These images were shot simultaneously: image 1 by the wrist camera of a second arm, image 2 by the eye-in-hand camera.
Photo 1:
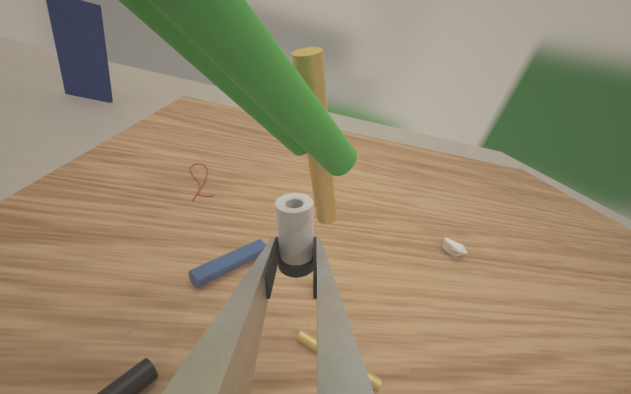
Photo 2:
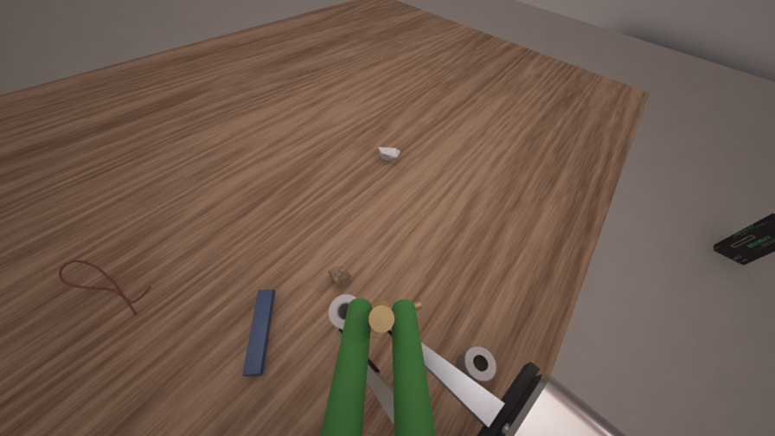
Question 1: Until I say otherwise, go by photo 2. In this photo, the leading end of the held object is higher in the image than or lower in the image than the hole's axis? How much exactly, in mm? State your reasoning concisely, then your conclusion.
Tip at (381, 308), hole at (345, 311)
Gap along the axis ≈ 1.2 mm
Pushed straight in, it lands at (382, 308)
Its miss has a component of 2.2 px toward the top of the picture
Scale that way ≈ 1.68 px/mm
Offset = 2.2 / 1.68 = 1.3 mm
Final answer: Higher, 1.3 mm
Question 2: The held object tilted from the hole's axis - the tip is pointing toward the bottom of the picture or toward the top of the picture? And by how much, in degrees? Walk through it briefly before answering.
Tip at (381, 308)
50 mm back along its center line: (381, 314)
If it were straight, that would be at (373, 288)
The difference has a component of 25.0 px toward the bottom of the picture
At about 2.27 px/mm, that's 25.0 / 2.27 = 11.0 mm
Its back end leans asin(11.0 / 50) = 13° that way, so its tip points toward the top of the picture
Final answer: Up, 13 degrees
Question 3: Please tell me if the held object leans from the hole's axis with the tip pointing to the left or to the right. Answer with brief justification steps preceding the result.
Tip at (381, 308)
50 mm back along its center line: (381, 314)
If it were straight, that would be at (373, 288)
The difference has a component of 7.9 px to the right
At about 2.21 px/mm, that's 7.9 / 2.21 = 3.6 mm
Its back end leans asin(3.6 / 50) = 4° that way, so its tip points to the left
Final answer: Left
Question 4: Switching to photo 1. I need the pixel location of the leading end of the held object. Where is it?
(326, 217)
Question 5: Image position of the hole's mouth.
(294, 202)
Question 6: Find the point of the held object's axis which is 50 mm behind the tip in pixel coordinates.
(315, 121)
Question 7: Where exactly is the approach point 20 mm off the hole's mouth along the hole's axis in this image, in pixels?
(292, 168)
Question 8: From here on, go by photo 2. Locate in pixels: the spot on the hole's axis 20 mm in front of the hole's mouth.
(338, 305)
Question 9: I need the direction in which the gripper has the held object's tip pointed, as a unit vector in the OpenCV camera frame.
[-0.02, 0.25, 0.97]
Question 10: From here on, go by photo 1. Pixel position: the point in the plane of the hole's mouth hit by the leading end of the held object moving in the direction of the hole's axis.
(326, 219)
